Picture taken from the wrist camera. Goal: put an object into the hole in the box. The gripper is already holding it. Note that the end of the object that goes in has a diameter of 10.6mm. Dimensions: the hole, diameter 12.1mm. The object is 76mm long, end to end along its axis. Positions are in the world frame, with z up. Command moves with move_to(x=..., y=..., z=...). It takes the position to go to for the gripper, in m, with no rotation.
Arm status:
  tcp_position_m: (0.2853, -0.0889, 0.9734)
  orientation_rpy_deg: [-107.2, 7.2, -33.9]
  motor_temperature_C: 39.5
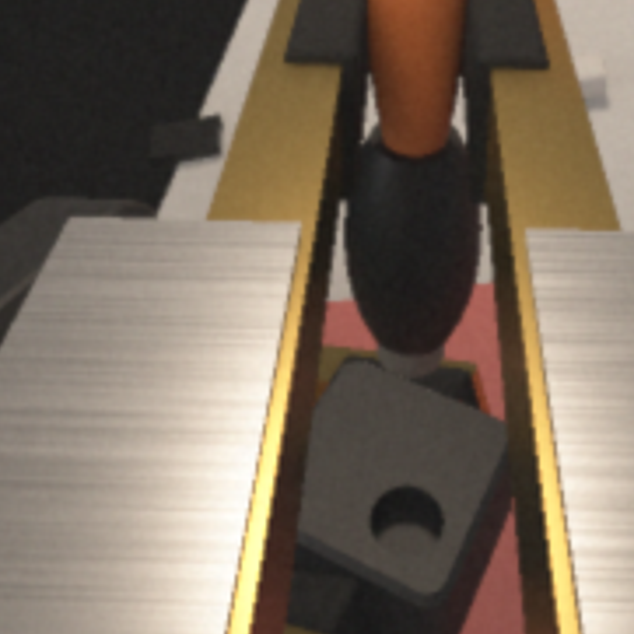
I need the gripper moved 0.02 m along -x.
move_to(x=0.2653, y=-0.0889, z=0.9734)
